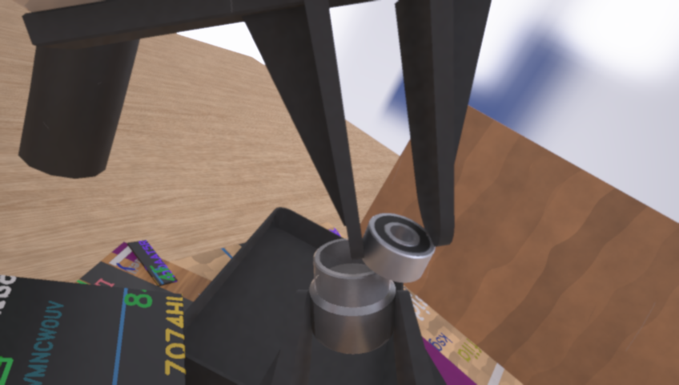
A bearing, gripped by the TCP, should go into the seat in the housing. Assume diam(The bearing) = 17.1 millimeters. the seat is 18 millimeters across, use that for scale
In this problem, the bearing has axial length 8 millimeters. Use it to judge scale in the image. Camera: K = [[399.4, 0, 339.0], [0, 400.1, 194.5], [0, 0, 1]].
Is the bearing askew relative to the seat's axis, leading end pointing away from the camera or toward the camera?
Away
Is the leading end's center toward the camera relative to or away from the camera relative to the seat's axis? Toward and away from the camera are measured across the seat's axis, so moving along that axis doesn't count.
Toward
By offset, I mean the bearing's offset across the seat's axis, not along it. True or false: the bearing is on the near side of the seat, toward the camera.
True
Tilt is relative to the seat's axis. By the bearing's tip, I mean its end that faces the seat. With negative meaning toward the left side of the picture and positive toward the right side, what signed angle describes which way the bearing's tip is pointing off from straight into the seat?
-18.2°
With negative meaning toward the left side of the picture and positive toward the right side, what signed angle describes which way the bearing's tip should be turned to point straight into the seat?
+18.2°
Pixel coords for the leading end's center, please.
(391, 257)
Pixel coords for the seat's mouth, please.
(352, 255)
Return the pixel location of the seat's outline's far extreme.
(353, 239)
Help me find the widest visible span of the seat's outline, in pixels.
66 px
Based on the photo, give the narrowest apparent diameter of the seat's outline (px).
34 px
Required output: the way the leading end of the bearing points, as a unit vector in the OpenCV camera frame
[-0.29, 0.83, 0.49]
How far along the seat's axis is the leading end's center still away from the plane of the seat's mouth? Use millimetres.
3.0 mm
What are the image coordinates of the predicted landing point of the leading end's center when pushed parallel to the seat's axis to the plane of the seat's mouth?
(390, 268)
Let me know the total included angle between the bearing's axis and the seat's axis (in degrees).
19.4°
